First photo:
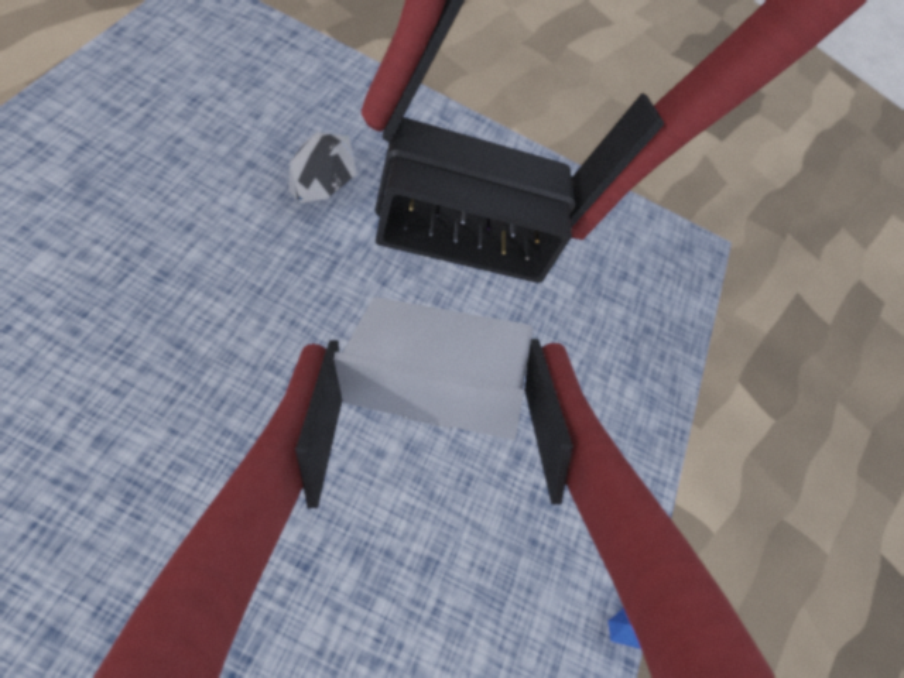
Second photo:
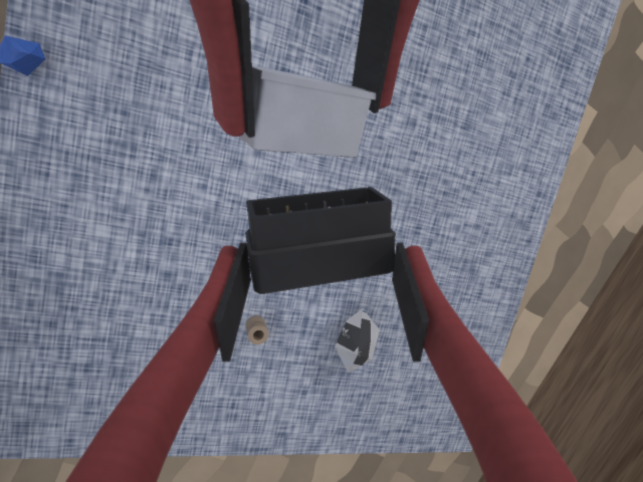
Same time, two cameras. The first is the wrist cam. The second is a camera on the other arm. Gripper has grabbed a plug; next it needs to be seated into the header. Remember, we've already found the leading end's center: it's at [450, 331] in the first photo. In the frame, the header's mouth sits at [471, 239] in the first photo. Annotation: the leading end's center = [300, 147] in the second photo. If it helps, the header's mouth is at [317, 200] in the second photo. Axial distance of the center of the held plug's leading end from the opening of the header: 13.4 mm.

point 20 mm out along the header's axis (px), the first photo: [468, 307]
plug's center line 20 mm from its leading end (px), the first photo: [427, 394]
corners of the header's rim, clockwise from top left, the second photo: [251, 201], [368, 188], [386, 200], [255, 216]
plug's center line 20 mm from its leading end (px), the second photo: [311, 85]
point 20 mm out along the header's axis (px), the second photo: [314, 134]
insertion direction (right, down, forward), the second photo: [0.04, 0.92, 0.40]
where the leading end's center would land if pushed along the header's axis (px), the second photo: [302, 186]
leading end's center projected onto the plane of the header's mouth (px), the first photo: [453, 289]
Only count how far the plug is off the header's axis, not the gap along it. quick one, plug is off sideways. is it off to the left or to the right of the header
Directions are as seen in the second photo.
to the left
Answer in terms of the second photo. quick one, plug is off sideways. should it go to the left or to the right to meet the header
to the right
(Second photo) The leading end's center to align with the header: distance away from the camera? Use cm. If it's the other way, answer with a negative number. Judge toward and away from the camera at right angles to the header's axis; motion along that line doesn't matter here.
-1.77
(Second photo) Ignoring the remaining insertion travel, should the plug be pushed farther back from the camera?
No.
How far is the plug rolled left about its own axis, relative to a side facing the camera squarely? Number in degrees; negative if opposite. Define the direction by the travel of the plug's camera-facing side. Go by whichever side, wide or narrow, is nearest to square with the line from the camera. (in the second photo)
-30
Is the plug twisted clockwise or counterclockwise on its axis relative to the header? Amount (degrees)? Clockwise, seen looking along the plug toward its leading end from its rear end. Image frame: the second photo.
counterclockwise, 17°
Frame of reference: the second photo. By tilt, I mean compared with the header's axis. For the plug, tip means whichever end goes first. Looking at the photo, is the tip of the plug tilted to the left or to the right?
To the left.
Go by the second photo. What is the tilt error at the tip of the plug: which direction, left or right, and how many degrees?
Left, 14°
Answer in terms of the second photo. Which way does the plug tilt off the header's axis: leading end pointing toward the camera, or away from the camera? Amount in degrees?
away, 3°
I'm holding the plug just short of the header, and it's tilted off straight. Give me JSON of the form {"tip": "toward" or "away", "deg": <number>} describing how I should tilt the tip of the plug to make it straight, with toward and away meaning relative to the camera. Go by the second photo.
{"tip": "toward", "deg": 3}
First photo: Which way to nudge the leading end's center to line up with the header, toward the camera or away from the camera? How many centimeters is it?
toward, 1.80 cm
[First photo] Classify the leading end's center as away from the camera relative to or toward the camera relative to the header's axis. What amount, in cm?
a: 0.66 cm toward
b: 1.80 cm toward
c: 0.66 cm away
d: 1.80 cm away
d
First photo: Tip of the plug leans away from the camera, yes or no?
Yes
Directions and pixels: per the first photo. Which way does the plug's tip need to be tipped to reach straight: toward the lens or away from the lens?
Toward the lens, by 9°.
